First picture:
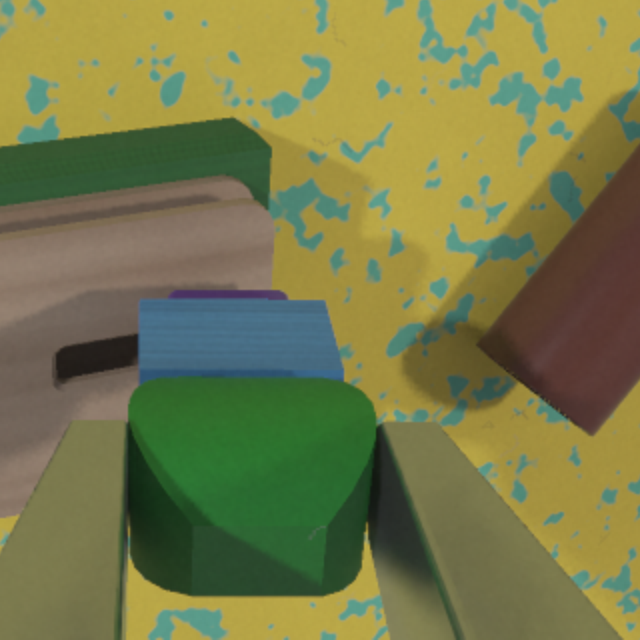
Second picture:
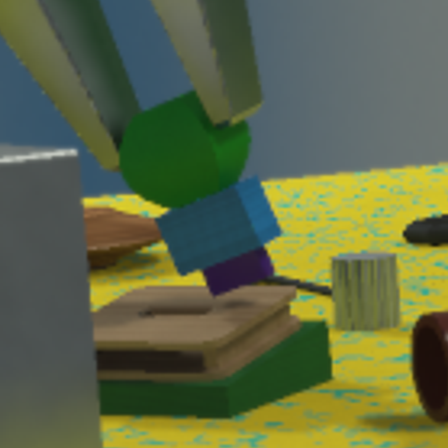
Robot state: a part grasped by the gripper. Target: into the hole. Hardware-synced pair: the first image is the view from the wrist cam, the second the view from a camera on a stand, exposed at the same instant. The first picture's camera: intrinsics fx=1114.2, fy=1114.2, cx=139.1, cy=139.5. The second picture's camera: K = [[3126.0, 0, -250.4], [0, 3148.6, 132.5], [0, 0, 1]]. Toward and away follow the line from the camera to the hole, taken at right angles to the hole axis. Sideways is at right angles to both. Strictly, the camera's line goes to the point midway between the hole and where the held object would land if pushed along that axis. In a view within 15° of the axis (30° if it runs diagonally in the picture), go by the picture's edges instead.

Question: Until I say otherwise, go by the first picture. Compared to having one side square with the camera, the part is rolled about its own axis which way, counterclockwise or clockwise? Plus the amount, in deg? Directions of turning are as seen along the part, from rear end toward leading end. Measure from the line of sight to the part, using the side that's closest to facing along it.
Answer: clockwise, 7.7°

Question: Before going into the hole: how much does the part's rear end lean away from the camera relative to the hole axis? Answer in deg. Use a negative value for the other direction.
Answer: -8.8

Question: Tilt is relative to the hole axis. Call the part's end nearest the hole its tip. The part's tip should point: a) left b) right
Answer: a

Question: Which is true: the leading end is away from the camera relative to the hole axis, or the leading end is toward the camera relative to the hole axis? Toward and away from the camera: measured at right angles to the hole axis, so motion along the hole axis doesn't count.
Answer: toward

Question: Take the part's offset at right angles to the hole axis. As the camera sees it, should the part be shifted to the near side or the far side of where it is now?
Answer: the far side
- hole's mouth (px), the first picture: [117, 359]
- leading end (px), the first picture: [227, 306]
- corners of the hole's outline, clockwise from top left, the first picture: [57, 351], [175, 330], [175, 366], [58, 388]
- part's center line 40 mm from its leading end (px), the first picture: [256, 550]
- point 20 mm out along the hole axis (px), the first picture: [170, 464]
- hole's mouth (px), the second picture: [175, 311]
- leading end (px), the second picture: [244, 284]
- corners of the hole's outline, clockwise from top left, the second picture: [137, 315], [149, 307], [213, 307], [201, 315]
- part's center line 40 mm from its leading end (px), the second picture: [166, 108]
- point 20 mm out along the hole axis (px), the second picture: [161, 218]
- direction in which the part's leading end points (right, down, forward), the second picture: [0.40, 0.92, -0.03]
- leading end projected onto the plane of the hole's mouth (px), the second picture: [246, 301]
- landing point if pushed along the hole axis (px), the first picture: [216, 291]

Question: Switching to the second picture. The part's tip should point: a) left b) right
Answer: a
